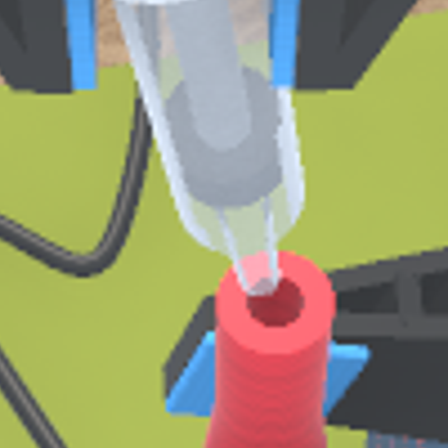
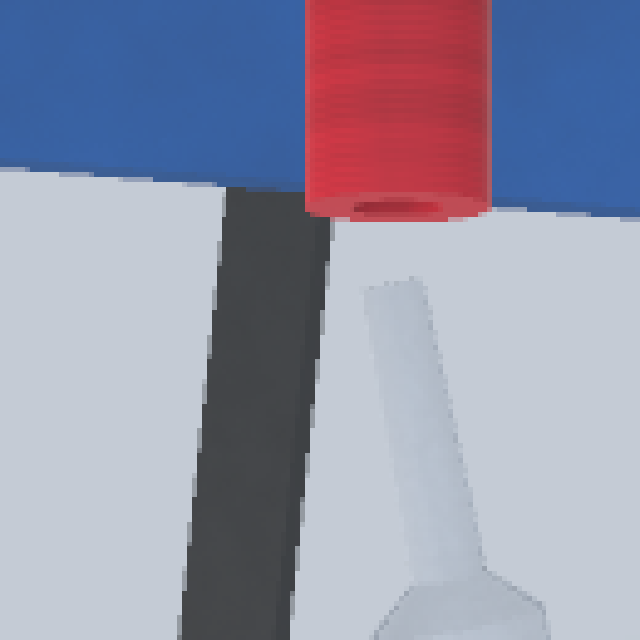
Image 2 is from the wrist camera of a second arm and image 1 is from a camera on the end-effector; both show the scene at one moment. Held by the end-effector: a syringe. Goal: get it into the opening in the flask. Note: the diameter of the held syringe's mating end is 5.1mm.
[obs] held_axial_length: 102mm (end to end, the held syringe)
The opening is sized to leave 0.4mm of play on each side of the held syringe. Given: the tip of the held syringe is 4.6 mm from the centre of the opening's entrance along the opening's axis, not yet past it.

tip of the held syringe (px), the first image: [259, 276]
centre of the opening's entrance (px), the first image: [275, 301]
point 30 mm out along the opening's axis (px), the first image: [286, 132]
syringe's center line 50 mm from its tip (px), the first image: [210, 65]
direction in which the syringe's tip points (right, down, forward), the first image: [0.11, 0.13, 0.99]
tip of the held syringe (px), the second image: [392, 283]
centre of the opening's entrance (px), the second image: [397, 207]
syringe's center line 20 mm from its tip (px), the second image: [449, 582]
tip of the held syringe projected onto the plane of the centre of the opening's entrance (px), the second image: [392, 212]
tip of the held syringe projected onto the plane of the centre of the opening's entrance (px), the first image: [257, 299]
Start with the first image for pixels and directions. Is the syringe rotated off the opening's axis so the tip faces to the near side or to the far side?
far side
